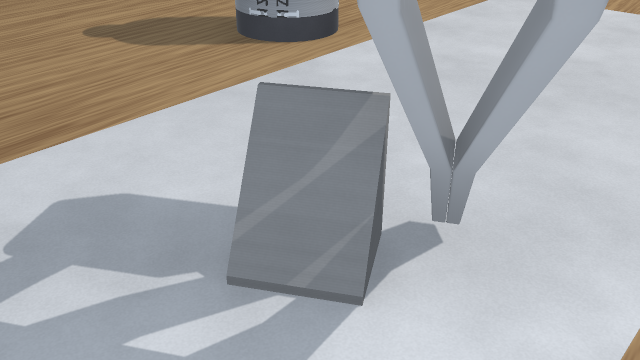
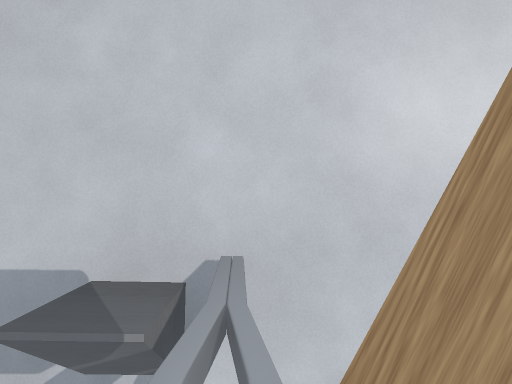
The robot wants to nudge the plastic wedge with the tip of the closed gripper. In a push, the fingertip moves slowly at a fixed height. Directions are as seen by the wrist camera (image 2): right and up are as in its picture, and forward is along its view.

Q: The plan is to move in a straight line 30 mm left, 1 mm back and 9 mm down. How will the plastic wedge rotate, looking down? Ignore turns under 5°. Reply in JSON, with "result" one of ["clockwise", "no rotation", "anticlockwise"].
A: {"result": "anticlockwise"}

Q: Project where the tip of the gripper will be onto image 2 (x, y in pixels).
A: (151, 294)

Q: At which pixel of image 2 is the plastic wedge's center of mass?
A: (119, 330)
